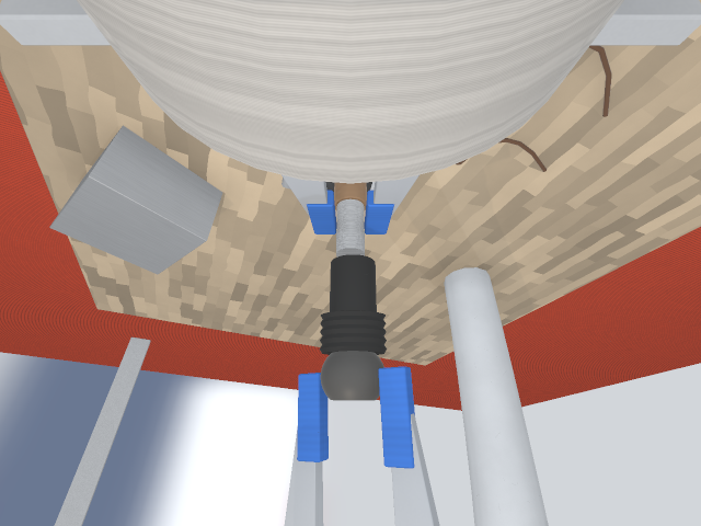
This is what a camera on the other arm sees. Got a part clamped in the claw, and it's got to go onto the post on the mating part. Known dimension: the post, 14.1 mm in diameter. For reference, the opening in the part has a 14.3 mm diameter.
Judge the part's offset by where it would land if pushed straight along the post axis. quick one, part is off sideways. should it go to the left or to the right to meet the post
to the left
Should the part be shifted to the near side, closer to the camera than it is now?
No
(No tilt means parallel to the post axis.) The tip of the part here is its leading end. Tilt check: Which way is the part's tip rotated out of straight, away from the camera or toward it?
The tip is rotated 3° toward the camera.
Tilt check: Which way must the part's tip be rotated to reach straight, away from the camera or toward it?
The tip must be rotated 3° away from the camera.
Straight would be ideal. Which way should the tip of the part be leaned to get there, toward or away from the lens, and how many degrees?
Away from the lens, 3°
